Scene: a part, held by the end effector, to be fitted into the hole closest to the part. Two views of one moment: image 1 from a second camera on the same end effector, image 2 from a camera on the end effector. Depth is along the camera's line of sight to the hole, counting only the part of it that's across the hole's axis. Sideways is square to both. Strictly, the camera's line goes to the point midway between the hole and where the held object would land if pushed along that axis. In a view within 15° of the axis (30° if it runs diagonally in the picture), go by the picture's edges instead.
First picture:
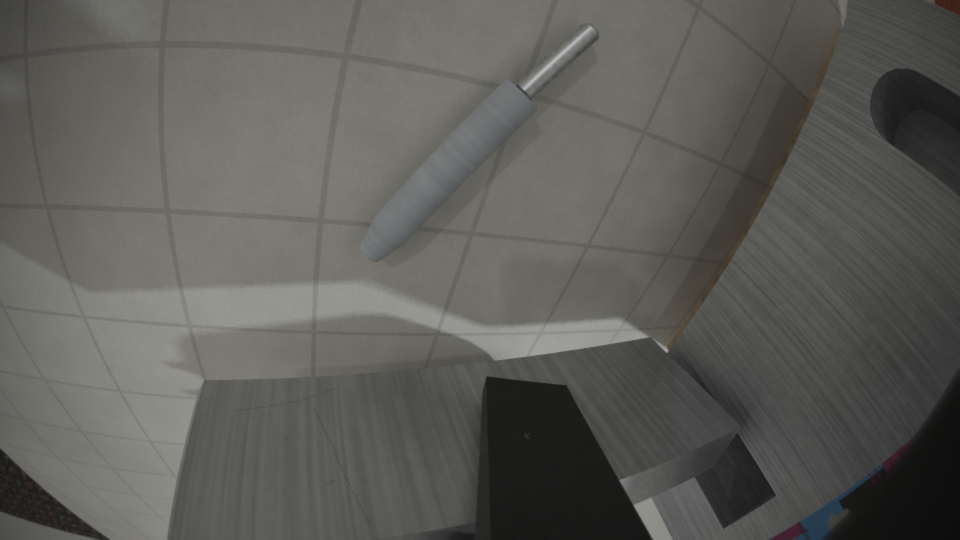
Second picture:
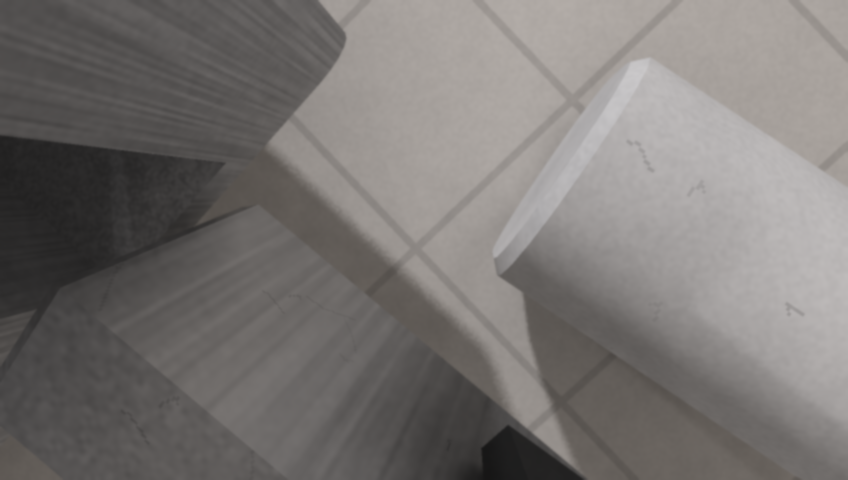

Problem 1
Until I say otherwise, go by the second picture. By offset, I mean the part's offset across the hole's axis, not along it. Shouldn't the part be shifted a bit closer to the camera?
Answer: Yes

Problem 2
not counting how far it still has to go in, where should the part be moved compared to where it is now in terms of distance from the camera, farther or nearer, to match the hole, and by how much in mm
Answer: nearer, 14 mm

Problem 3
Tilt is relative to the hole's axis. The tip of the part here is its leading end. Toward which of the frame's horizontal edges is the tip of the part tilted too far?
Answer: Toward the bottom edge
